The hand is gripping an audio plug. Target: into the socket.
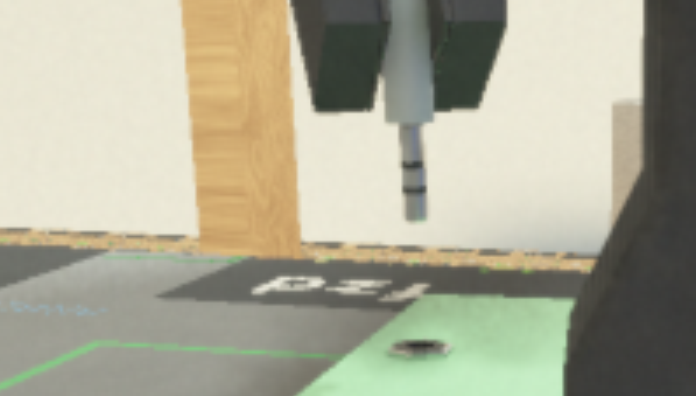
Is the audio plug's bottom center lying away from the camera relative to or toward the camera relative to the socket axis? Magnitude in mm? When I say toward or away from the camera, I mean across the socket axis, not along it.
Unclear from this view: probably between 1.0 mm toward and 9.0 mm away. A closer look or another angle would help.
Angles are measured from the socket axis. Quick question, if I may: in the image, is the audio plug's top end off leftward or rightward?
It is off 2.3° leftward.
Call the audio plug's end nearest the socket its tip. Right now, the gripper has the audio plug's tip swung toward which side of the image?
Right
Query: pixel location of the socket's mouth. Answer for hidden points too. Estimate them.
(419, 345)
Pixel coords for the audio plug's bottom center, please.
(417, 221)
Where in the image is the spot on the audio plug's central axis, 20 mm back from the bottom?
(407, 77)
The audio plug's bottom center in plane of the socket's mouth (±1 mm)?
no
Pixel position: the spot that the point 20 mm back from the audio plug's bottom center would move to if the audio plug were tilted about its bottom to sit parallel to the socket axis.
(412, 77)
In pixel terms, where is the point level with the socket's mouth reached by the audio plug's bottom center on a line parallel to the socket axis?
(420, 344)
